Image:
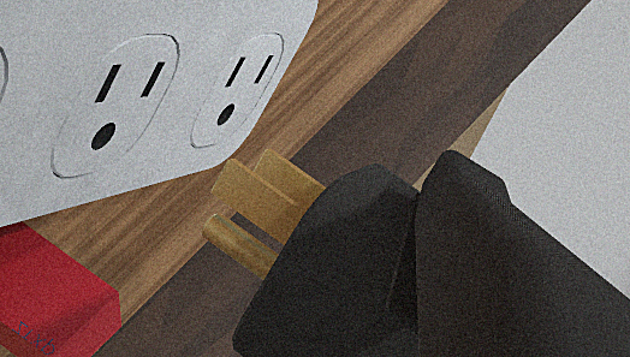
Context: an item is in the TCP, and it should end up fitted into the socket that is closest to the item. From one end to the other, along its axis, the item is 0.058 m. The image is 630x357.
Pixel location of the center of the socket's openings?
[118, 107]

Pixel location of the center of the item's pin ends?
[225, 194]

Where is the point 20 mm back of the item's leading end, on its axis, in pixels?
[325, 265]

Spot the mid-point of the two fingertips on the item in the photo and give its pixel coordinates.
[390, 299]

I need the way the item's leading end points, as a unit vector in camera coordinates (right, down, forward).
[-0.82, -0.58, 0.05]

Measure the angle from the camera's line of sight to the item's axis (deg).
72.4

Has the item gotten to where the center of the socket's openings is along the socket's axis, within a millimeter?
no

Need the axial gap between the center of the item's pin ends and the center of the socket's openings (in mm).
24.4

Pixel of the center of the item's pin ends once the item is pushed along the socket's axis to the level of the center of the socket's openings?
[105, 108]

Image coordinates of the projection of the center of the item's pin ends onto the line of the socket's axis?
[235, 191]

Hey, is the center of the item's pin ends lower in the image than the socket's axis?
yes

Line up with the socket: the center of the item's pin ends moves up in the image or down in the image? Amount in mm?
1.3 mm up

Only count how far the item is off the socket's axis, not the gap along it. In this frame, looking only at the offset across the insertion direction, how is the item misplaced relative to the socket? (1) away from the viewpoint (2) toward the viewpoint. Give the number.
2
